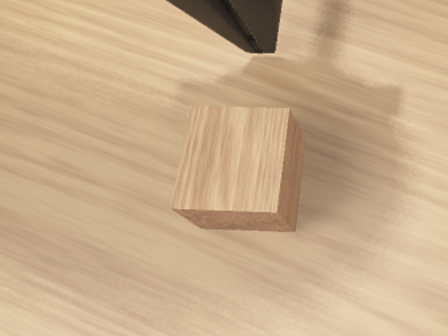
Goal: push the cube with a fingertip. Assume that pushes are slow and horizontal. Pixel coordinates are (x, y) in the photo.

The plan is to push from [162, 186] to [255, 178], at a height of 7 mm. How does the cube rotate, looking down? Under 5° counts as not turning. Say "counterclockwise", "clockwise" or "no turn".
no turn
